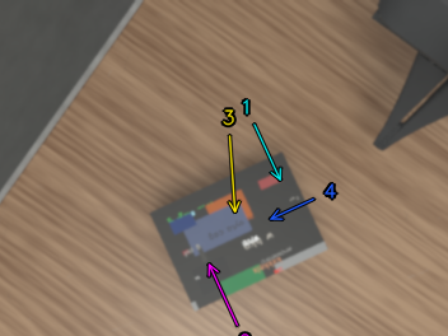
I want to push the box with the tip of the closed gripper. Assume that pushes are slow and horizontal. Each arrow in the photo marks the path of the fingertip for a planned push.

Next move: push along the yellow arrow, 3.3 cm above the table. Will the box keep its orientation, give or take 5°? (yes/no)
yes
